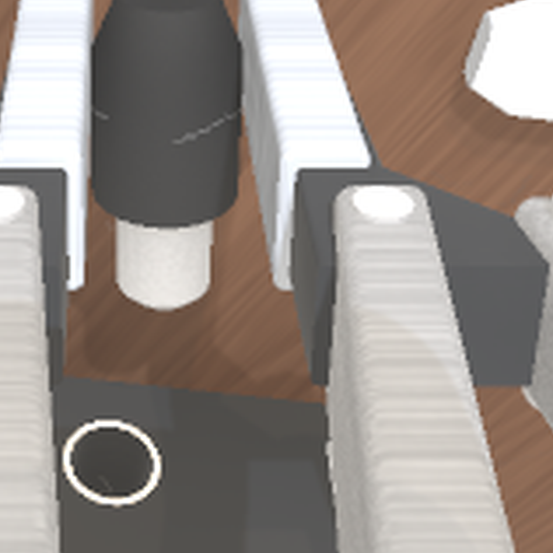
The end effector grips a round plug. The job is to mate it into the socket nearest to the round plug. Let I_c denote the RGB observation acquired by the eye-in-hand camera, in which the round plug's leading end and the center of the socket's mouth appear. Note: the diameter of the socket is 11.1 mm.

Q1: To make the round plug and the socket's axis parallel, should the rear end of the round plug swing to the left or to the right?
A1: Right
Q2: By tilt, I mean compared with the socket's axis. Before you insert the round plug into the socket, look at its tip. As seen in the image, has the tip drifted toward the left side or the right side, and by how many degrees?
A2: The right side, 10 degrees
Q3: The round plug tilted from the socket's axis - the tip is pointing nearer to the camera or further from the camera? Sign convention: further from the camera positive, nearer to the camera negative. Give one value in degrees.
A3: -9
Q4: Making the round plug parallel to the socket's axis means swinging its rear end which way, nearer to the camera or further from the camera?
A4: Nearer
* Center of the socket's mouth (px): (112, 461)
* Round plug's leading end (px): (163, 289)
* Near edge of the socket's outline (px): (103, 497)
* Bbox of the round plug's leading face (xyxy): [131, 270, 195, 309]
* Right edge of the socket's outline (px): (153, 472)
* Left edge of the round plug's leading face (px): (131, 286)
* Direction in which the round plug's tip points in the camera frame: [0.00, 0.92, 0.40]
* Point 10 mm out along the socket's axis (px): (122, 412)
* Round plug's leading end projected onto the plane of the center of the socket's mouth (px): (123, 463)
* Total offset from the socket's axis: 2 mm
